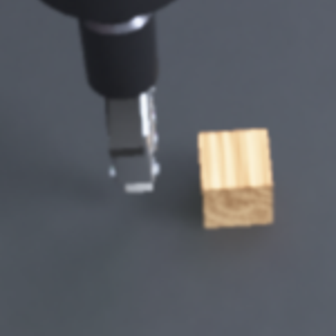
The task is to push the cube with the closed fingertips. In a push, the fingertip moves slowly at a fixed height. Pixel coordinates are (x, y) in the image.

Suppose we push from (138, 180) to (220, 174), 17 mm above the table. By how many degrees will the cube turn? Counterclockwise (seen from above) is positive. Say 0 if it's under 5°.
0

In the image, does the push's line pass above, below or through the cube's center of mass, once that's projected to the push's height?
Through it

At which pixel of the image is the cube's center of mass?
(235, 178)

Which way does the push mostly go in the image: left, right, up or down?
right
